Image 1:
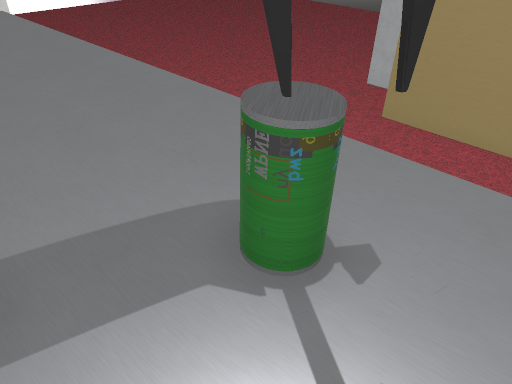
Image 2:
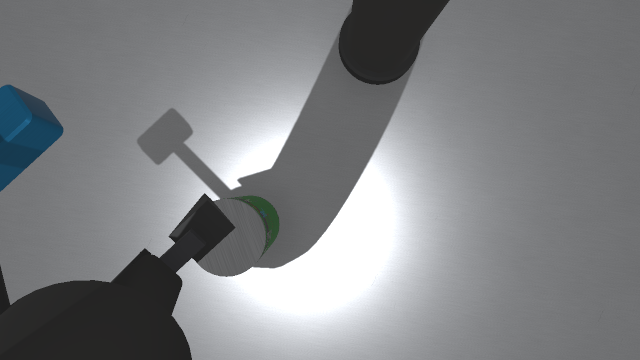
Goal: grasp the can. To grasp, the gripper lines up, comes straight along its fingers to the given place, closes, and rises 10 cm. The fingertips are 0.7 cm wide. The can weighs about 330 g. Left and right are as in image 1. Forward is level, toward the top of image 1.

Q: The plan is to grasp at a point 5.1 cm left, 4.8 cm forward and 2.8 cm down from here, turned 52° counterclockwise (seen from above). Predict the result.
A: It slips out as the fingers close.
